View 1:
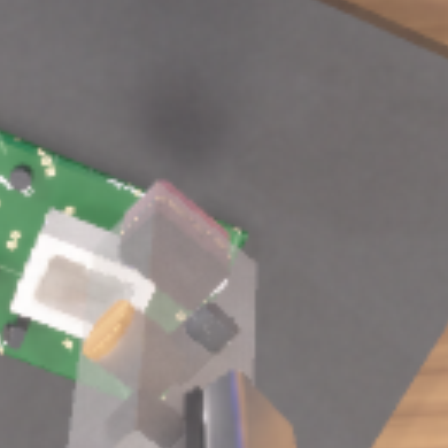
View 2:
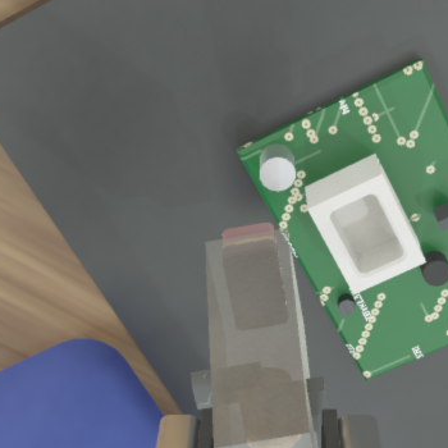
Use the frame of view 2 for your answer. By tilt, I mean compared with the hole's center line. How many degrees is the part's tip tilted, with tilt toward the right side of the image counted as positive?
-2.2°

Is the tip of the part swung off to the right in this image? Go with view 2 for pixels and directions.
No.

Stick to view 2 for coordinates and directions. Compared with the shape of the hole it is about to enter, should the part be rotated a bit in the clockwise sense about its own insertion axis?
No

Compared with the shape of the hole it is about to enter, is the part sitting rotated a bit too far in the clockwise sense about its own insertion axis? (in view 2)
Yes

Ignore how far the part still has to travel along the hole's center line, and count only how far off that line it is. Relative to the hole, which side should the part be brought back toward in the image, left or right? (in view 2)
Right
